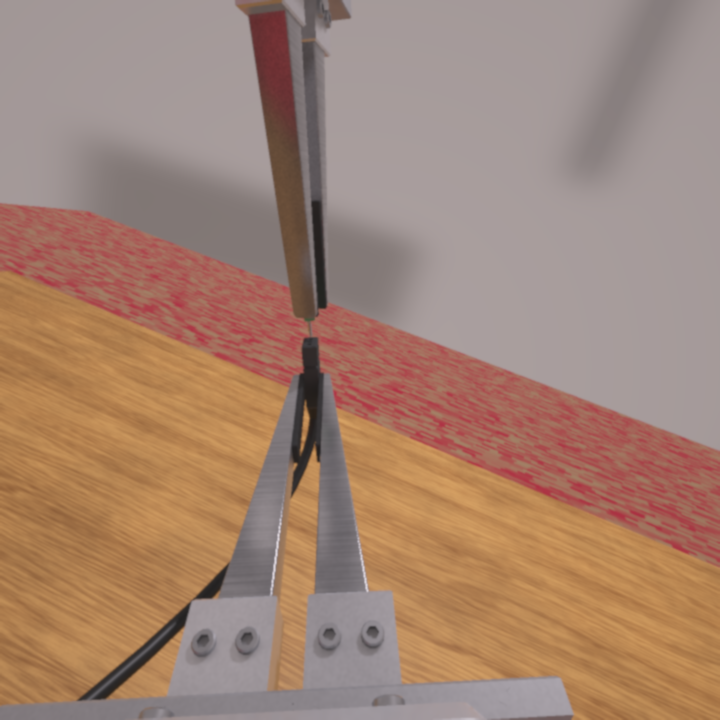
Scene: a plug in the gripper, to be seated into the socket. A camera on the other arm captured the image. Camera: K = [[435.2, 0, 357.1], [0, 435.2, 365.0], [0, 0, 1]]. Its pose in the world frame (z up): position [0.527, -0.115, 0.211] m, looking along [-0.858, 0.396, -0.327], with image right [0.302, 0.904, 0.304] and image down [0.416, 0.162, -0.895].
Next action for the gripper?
Swing the plug's rear end 2 degrees right and 4 degrees away from the camera, pivoting on its tip. Roll it 10 degrees clockwise, as seen from its rear end. Shift the plug 0.004 m toward the camera. Then slide it straight in.

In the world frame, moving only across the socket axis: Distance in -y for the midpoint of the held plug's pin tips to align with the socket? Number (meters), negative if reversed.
0.001

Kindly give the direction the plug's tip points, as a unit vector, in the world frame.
[0.00, 0.37, -0.93]

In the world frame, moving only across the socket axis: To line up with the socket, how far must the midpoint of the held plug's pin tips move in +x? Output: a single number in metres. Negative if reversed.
0.004

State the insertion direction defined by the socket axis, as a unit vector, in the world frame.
[0.06, 0.33, -0.94]

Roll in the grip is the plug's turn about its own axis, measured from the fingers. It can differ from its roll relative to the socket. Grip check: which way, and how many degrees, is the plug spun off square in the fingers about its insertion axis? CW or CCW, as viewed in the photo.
CCW 23°

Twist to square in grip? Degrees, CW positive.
+23°

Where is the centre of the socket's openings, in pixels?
[309, 341]

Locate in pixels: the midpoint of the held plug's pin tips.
[310, 333]

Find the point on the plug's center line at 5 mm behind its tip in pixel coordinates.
[308, 319]

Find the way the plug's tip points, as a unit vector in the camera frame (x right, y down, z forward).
[0.06, 0.89, 0.45]

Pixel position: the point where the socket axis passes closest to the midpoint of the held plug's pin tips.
[309, 337]

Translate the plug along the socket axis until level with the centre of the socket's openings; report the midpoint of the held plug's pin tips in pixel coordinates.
[310, 337]

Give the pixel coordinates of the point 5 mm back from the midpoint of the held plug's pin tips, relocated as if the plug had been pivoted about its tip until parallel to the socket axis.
[309, 319]
